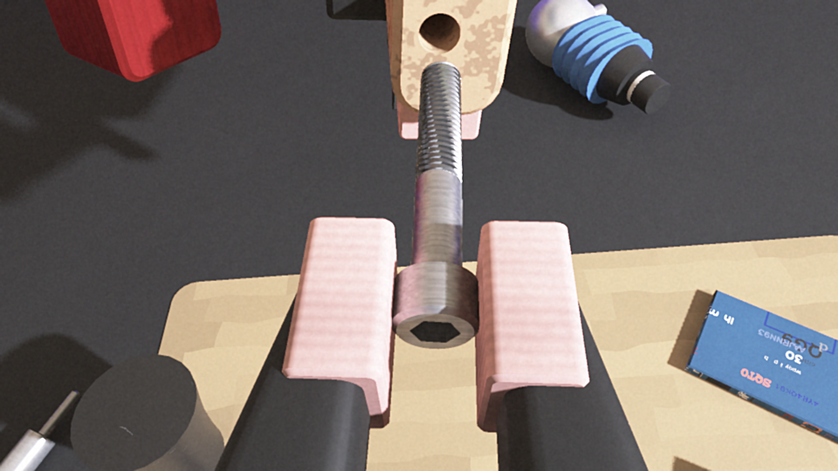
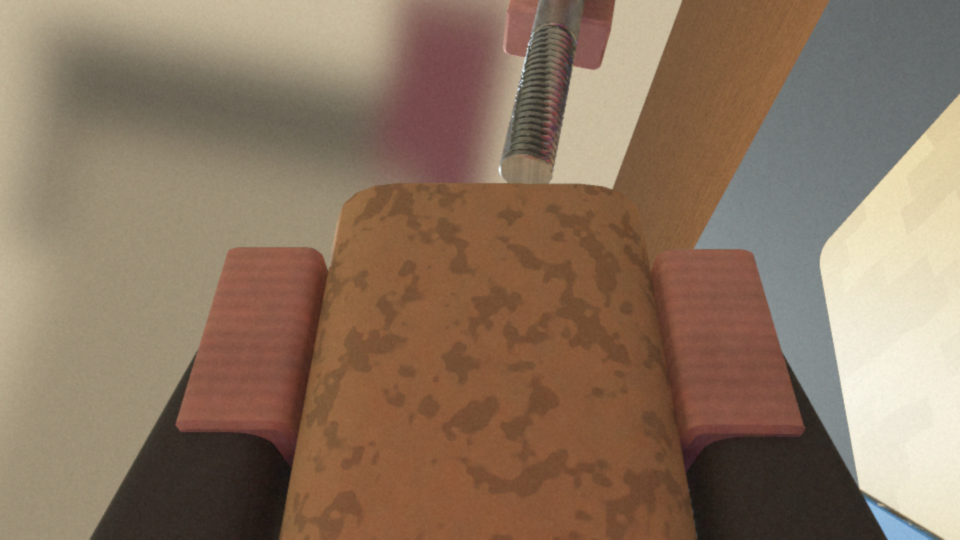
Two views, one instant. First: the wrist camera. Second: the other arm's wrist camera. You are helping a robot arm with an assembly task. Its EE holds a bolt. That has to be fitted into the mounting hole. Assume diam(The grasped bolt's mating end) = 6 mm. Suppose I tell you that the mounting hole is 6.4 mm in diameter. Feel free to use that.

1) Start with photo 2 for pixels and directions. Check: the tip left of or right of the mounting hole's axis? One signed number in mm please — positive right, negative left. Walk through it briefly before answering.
Tip at (525, 174), mounting hole at (491, 221)
Gap along the axis ≈ 6.5 mm
Pushed straight in, it lands at (526, 220)
Its miss has a component of 35.0 px right
Scale that way ≈ 9.8 px/mm
Offset = 35.0 / 9.8 = 3.6 mm
Answer: 3.6

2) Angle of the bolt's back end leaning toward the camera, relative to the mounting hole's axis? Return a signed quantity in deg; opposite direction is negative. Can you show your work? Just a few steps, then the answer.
Tip at (525, 174)
20 mm back along its center line: (552, 48)
If it were straight, that would be at (520, 59)
The difference has a component of 12.1 px toward the camera
At about 6.87 px/mm, that's 12.1 / 6.87 = 1.8 mm
Its back end leans asin(1.8 / 20) = 5° that way, so its tip points away from the camera
Answer: 5

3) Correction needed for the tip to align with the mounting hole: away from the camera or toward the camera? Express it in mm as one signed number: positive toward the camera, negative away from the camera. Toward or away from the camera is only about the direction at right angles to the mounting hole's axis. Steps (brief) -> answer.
Photo 2: tip at (525, 174), mounting hole at (491, 221)
Photo 1: tip at (440, 76), mounting hole at (439, 34)
Let g be the gap along the axis, d the offset away from photo 2's camera, and s the offset to the right in photo 2
s ≈ 3.6 mm
In photo 2 it looks 5.1 mm out along the axis: 0.76 g - 0.65 d + 0.02 s = 5.1
In photo 1 it looks -1.2 mm across the axis (right is positive): 0.94 d - 0.33 s = -1.2
Solving: g = 6.6 mm, d = 0.0 mm
Answer: 0.0

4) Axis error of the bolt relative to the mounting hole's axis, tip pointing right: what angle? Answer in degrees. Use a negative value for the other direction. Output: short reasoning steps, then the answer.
Tip at (525, 174)
20 mm back along its center line: (552, 48)
If it were straight, that would be at (520, 59)
The difference has a component of 31.1 px right
At about 8.07 px/mm, that's 31.1 / 8.07 = 3.9 mm
Its back end leans asin(3.9 / 20) = 11° that way, so its tip points left
Answer: -11
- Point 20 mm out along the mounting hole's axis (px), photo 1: (455, 102)
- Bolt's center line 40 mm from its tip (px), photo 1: (435, 321)
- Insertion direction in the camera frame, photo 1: [-0.07, -0.68, 0.73]
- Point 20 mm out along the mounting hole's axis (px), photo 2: (492, 93)
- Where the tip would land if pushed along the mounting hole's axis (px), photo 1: (436, 56)

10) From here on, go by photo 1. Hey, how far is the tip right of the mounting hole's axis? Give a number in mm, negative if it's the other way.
-1.1

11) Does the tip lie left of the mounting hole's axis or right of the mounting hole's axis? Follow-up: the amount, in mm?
Left, 1.1 mm
